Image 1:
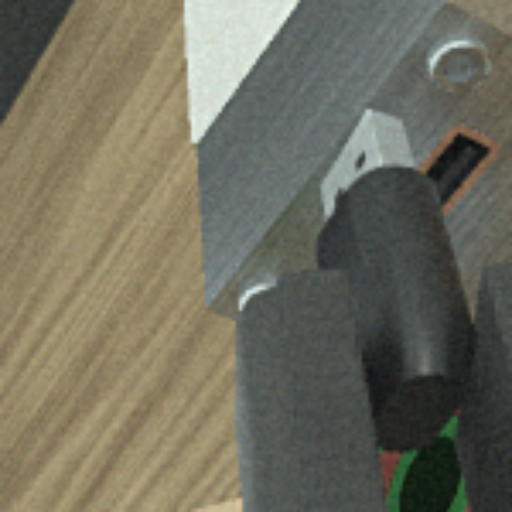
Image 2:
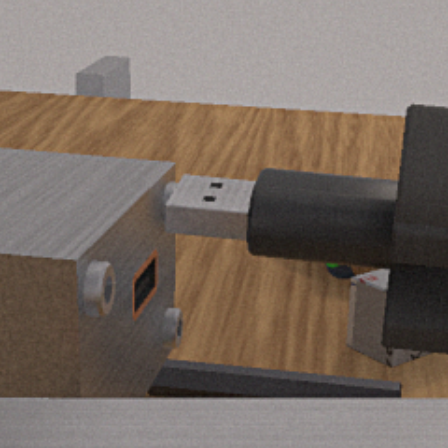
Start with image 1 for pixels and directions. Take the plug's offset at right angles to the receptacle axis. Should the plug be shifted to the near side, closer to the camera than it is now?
No
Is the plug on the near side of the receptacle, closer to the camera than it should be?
Yes
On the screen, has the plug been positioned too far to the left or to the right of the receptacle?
It has been positioned too far to the left.
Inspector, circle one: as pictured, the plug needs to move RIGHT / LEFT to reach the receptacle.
Right
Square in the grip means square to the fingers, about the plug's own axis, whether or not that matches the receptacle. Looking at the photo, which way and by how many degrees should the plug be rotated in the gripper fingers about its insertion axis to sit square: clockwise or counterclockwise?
counterclockwise, 24°
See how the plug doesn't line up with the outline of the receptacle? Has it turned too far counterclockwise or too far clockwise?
counterclockwise
